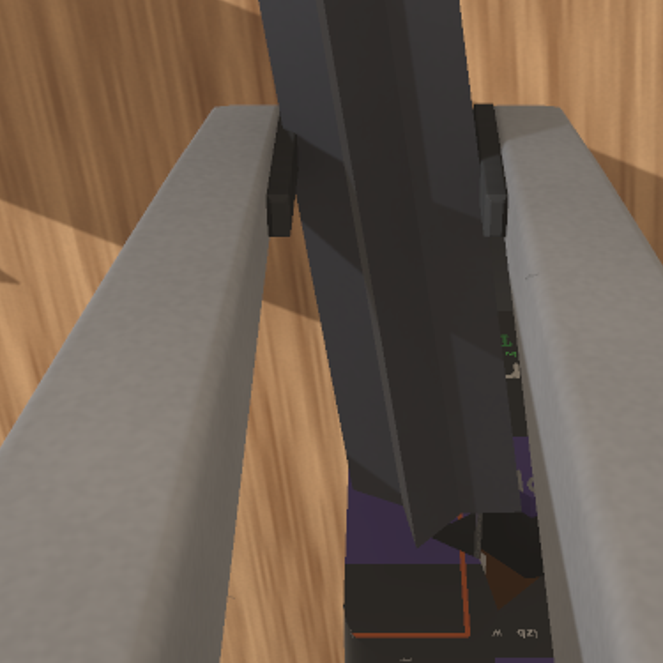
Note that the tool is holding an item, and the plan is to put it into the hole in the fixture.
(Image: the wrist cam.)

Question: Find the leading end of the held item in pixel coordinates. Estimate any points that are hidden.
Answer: [443, 480]

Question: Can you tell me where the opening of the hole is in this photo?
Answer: [520, 535]

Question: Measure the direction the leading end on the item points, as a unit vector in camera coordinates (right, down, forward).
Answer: [0.14, 0.90, 0.41]

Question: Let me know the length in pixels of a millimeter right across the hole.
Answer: 8.7

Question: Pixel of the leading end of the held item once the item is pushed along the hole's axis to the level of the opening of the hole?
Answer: [441, 544]

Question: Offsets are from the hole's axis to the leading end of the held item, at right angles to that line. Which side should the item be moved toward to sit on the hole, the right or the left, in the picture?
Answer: right

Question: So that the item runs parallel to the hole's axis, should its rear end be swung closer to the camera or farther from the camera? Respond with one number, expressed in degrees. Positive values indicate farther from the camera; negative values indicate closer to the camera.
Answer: -1.5

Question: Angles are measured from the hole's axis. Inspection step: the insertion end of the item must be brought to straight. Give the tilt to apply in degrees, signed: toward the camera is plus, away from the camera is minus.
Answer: -1.5°

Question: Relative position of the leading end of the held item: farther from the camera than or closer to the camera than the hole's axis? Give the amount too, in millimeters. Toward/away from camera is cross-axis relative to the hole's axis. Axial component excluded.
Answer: 2.4 mm closer

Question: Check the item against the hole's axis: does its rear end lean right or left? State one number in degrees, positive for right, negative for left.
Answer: -8.0

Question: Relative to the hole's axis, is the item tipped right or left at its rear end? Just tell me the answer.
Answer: Left

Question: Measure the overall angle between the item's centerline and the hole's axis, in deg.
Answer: 8.2
